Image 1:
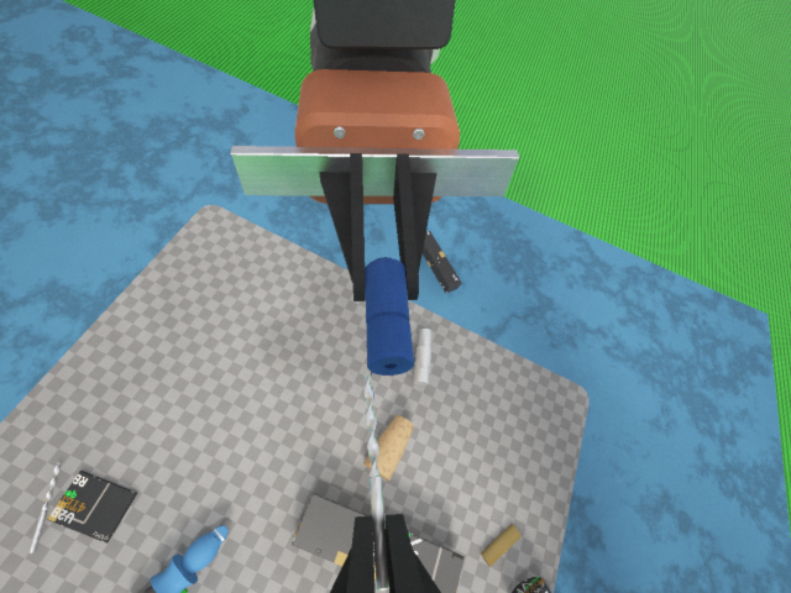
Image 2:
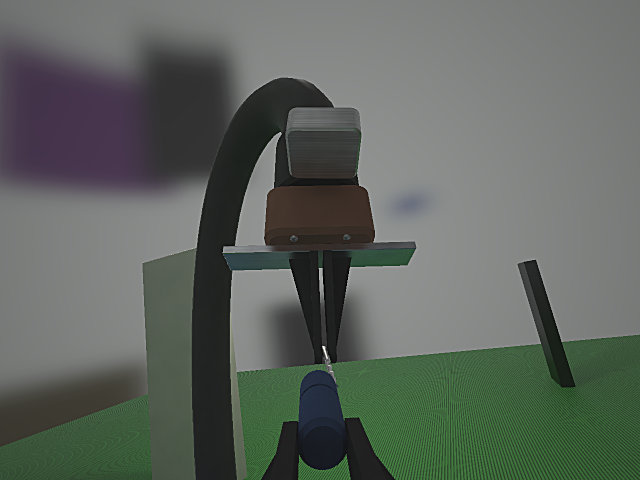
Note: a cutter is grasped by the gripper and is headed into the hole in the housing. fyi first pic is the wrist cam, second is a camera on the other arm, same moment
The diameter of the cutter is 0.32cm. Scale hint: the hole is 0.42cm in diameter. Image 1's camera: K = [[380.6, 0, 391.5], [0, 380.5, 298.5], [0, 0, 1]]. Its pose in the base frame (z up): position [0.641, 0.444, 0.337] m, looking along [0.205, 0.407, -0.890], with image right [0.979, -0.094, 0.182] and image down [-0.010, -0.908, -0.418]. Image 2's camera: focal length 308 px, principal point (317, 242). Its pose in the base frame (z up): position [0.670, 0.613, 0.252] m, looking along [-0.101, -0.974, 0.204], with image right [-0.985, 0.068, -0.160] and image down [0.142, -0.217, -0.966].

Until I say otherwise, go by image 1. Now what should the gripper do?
Swing the cutter's rear end 2° left, pivoting on its leading end. Move the cutter 7.3 mm right. Then guide it straight in.
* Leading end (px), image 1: (368, 373)
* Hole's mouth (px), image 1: (390, 366)
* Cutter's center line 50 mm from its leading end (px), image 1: (381, 564)
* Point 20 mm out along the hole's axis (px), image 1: (394, 430)
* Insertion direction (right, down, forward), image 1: [-0.06, -0.83, 0.55]
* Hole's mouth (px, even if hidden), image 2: (318, 388)
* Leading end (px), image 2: (335, 385)
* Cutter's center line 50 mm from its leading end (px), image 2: (324, 350)
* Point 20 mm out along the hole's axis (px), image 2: (316, 370)
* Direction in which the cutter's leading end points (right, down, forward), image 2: [0.07, -0.06, -1.00]
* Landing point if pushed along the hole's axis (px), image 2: (335, 387)
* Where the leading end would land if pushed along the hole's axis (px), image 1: (367, 367)
